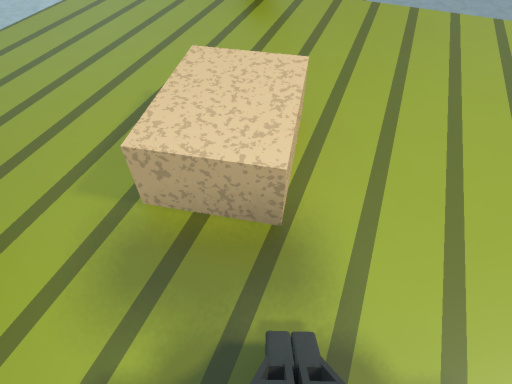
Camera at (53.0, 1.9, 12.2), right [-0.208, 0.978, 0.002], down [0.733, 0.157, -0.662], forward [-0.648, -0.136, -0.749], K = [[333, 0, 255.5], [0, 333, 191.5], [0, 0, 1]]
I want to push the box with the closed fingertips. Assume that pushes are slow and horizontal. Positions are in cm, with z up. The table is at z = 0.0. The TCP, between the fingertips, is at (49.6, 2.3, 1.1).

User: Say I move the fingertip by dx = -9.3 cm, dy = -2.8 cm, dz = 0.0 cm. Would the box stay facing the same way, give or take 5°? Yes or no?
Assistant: No

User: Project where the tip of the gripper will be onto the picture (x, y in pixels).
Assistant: (261, 145)

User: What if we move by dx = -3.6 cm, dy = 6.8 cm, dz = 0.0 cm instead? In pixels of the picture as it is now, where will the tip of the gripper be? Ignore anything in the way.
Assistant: (492, 285)

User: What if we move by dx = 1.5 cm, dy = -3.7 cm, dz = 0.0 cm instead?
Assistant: (161, 373)
